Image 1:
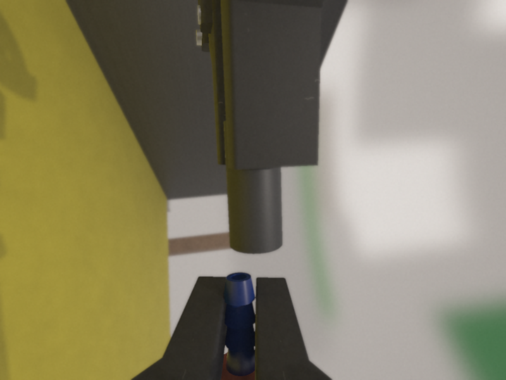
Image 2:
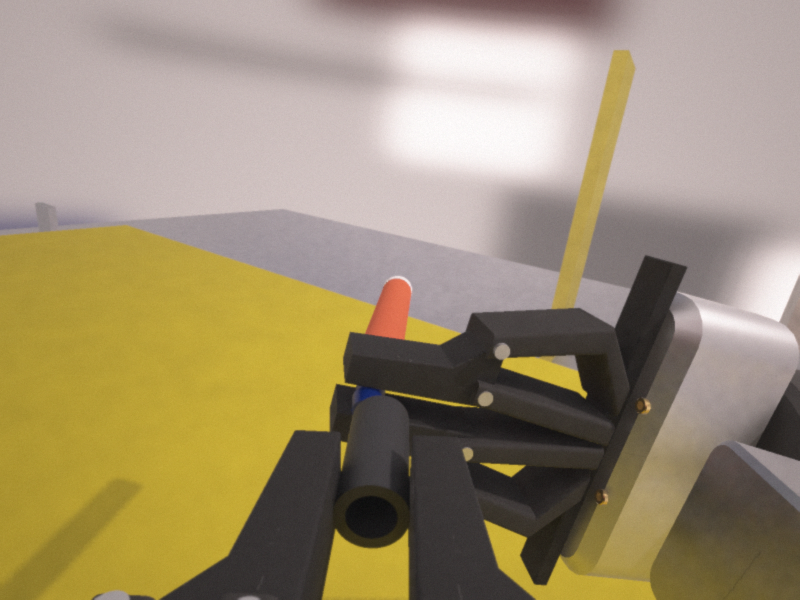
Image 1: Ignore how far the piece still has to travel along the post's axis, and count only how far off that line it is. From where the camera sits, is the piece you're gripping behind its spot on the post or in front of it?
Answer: In front

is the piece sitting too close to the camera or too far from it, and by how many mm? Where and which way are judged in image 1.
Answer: too close to the camera, 4.5 mm

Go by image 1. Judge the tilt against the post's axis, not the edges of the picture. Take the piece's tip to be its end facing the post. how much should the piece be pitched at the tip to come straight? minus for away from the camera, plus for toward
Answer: +3°

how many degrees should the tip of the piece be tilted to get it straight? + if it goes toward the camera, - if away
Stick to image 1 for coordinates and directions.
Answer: +3°

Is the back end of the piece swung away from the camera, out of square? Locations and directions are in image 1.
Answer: No

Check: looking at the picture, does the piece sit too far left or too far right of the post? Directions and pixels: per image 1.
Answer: Too far right

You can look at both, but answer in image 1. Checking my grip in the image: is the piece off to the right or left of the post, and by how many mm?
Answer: Right, 5.1 mm

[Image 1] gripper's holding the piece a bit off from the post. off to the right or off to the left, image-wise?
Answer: to the right
